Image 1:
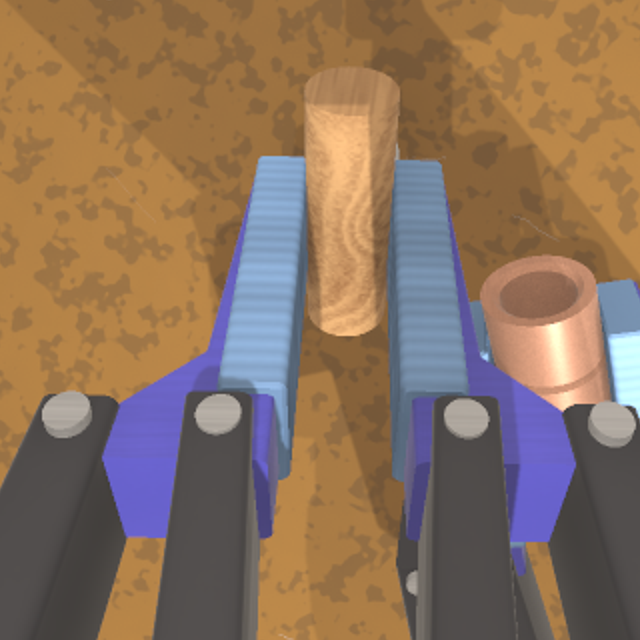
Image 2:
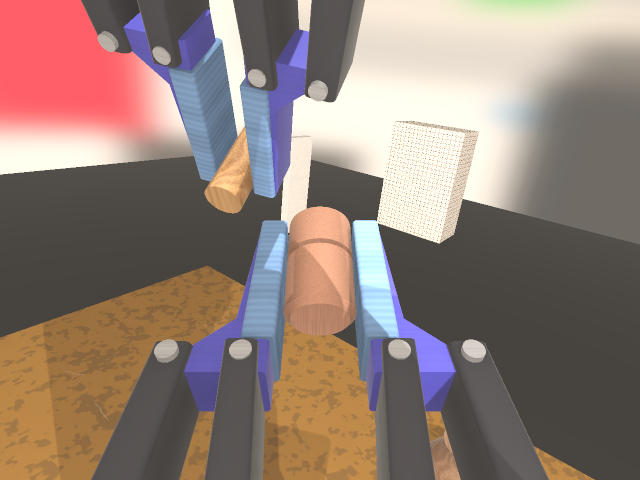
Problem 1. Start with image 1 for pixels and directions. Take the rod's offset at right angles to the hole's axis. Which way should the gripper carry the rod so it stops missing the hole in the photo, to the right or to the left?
It should carry it to the right.

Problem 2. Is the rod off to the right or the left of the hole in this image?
The left

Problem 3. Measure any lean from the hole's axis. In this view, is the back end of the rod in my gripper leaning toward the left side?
No

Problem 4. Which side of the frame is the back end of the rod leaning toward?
Right

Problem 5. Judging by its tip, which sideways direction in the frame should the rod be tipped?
Right

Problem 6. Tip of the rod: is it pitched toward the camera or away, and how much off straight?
Away, 11°

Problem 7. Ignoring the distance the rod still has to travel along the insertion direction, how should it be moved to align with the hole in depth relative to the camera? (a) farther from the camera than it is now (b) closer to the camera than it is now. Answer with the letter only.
a
